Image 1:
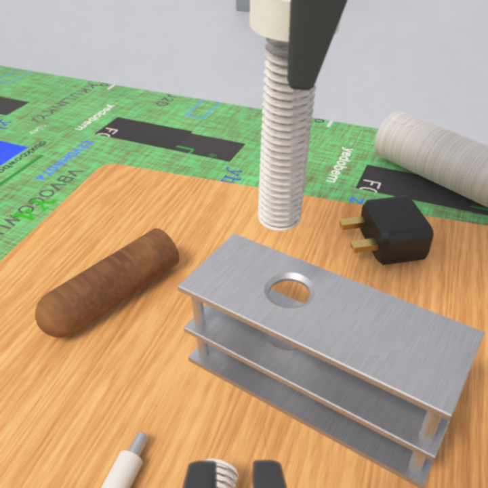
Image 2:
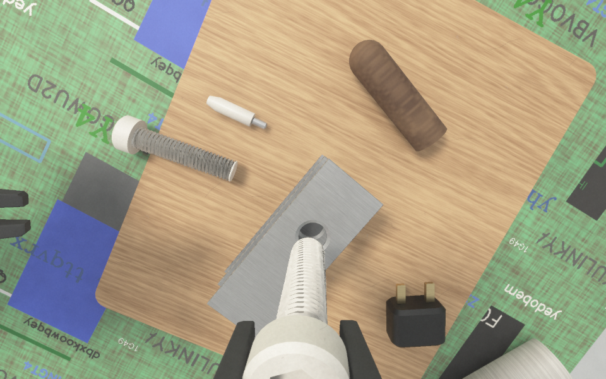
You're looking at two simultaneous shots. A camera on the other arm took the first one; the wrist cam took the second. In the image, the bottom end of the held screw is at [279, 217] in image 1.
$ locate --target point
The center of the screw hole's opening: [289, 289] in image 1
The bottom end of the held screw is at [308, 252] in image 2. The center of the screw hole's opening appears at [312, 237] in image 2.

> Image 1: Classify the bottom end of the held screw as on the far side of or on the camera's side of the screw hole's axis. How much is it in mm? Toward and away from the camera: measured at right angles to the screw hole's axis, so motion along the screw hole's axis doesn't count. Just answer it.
camera's side, 5.4 mm
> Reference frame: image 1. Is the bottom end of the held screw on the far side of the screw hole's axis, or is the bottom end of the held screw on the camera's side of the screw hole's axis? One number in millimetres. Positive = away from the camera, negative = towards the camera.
-5.4
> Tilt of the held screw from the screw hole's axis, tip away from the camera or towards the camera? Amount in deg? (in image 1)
away, 4°
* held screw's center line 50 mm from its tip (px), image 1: [289, 91]
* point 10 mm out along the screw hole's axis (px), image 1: [290, 272]
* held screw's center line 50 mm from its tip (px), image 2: [302, 313]
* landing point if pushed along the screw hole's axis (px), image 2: [305, 228]
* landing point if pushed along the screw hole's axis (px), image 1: [277, 298]
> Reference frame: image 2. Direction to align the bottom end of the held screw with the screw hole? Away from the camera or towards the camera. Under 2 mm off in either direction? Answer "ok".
away
